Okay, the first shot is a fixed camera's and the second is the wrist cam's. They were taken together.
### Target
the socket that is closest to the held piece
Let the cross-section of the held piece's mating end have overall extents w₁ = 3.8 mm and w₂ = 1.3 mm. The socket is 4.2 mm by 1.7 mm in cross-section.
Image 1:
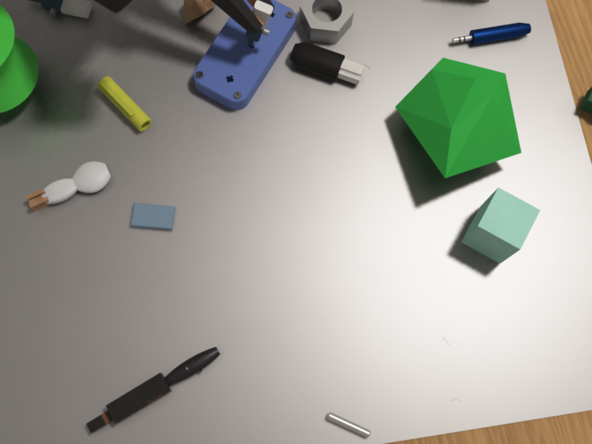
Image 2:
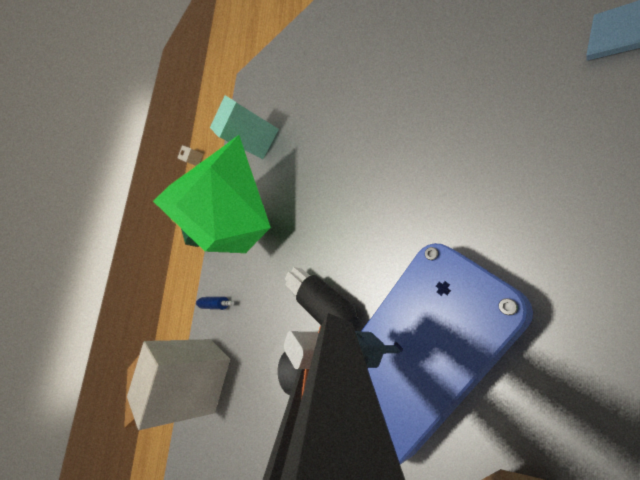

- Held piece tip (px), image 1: (249, 43)
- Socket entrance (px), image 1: (251, 46)
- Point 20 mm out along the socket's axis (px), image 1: (250, 30)
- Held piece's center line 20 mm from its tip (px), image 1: (255, 27)
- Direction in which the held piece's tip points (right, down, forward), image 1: [-0.26, 0.28, 0.92]
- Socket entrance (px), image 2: (398, 346)
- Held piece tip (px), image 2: (396, 349)
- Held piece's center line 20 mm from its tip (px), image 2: (355, 349)
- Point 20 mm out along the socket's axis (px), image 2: (368, 349)
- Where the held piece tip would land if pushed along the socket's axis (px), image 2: (400, 348)
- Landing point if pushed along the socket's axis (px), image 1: (249, 45)
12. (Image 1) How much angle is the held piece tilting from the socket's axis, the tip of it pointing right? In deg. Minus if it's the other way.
-14
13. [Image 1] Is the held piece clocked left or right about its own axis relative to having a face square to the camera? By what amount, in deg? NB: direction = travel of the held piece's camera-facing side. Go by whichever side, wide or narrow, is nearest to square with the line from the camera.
Unclear from this view: probably between 30 degrees left and 16 degrees right. A closer look or another angle would help.
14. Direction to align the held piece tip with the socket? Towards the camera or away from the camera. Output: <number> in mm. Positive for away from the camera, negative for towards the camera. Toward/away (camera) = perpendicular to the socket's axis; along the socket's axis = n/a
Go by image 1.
-0.6
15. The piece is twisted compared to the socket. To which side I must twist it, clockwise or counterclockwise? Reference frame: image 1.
Clockwise
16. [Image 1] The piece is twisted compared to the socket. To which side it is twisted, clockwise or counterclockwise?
Counterclockwise
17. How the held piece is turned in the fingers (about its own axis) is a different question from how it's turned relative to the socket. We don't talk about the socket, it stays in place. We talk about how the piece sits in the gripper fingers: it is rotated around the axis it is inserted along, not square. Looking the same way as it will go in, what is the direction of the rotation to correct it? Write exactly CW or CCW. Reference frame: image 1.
CW
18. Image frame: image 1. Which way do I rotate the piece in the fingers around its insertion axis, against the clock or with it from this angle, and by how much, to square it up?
With the clock, 13°
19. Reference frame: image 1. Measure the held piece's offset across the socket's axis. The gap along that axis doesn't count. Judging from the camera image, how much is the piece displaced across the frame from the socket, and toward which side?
0.8 mm toward the left
